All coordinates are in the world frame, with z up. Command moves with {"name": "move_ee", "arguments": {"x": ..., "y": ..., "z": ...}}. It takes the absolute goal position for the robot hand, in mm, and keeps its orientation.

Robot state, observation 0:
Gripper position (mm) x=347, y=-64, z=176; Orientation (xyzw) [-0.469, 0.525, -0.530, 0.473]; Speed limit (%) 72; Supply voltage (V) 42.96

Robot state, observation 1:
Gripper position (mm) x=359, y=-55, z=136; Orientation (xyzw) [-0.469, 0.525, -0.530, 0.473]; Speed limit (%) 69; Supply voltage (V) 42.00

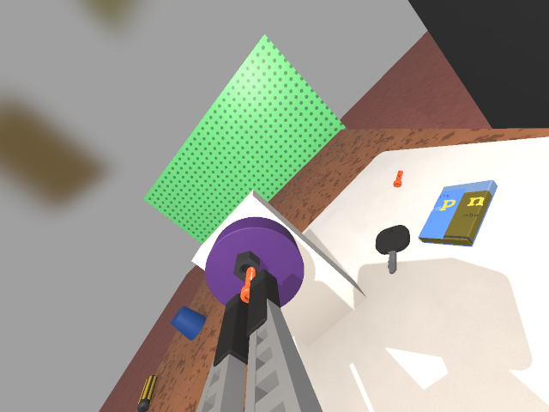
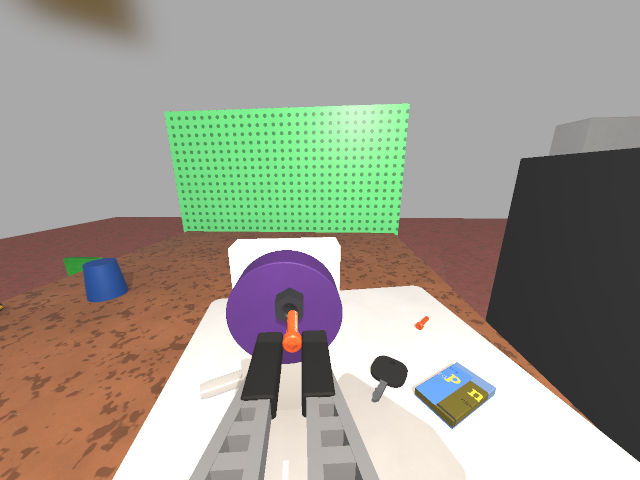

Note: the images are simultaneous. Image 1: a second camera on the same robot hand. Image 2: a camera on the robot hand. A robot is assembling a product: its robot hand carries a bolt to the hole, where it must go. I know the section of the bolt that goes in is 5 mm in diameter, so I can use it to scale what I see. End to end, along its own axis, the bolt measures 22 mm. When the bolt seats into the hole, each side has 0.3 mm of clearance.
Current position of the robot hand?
x=359, y=-55, z=136
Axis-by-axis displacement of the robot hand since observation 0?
x=12, y=9, z=-40
